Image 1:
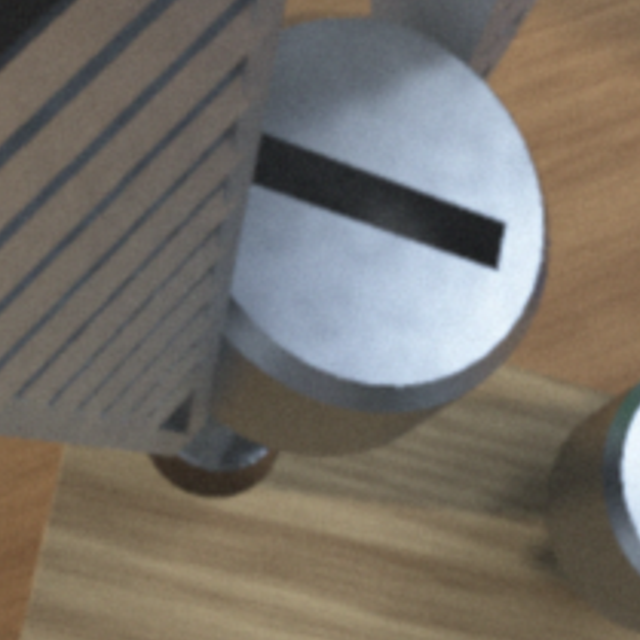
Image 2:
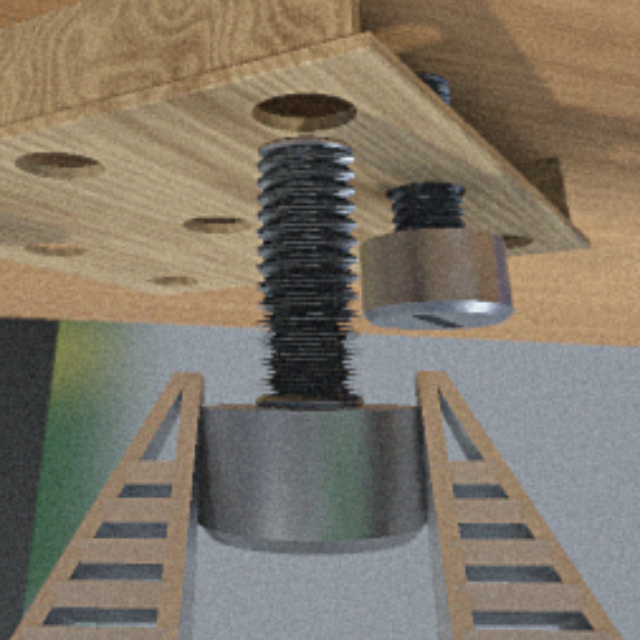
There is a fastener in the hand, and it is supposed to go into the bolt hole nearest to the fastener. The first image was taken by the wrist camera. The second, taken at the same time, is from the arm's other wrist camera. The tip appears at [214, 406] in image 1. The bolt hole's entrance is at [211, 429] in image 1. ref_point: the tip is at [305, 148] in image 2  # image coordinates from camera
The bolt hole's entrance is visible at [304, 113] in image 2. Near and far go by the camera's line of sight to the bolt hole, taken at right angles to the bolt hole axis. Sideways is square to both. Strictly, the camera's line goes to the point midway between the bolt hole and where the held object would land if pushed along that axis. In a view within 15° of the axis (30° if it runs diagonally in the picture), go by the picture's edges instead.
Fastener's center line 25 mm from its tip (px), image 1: [274, 331]
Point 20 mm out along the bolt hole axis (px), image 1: [244, 368]
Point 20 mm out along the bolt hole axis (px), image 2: [307, 236]
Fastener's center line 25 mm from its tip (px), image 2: [308, 316]
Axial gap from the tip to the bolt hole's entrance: 6 mm
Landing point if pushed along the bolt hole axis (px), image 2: [304, 111]
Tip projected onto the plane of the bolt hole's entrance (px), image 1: [206, 424]
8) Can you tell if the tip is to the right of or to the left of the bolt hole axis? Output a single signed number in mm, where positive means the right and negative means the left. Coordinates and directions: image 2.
0
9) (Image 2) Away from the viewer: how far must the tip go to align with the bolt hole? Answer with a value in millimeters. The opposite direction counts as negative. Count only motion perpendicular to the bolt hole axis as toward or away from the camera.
1
